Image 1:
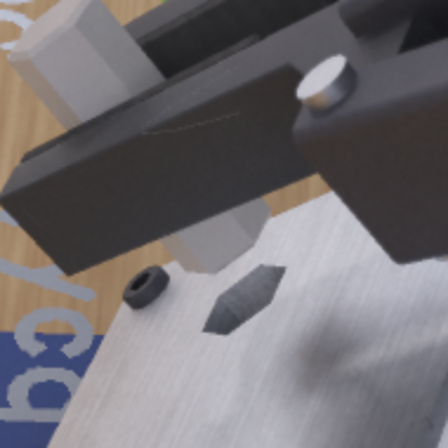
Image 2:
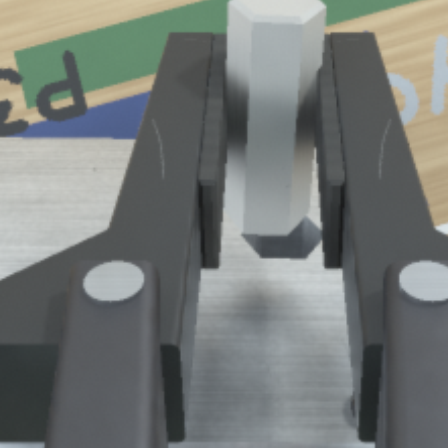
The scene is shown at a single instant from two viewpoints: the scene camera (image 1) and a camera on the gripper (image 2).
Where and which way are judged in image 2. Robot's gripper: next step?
Tilt the held object's tail end 2 degrees left, pivoting on its tip. Move the held object 2.3 mm right and 5.6 mm away from the camera. Then guide it straight in.
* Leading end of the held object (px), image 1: (231, 245)
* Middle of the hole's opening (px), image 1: (244, 299)
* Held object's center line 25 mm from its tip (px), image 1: (72, 52)
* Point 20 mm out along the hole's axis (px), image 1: (119, 158)
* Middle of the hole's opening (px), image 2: (283, 234)
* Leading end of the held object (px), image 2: (265, 214)
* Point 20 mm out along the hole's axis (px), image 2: (286, 102)
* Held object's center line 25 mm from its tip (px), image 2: (276, 30)
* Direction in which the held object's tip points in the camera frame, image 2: [-0.05, 0.86, 0.50]
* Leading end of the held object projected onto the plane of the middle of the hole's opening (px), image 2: (264, 262)
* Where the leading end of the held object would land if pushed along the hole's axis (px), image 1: (278, 298)
